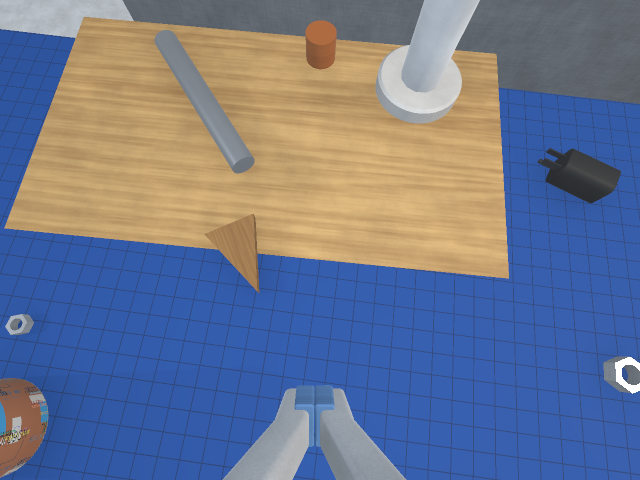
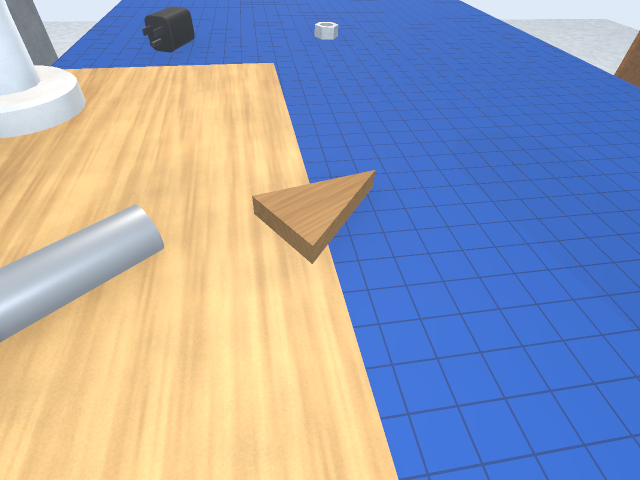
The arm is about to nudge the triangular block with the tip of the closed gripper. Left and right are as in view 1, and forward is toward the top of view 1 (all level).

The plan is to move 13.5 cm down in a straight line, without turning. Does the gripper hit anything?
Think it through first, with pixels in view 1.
Path of the gripper's tip: [314, 403] to [314, 375]
Height above the table: 18.8 cm to 5.2 cm
Nothing is in the way.
Answer: No
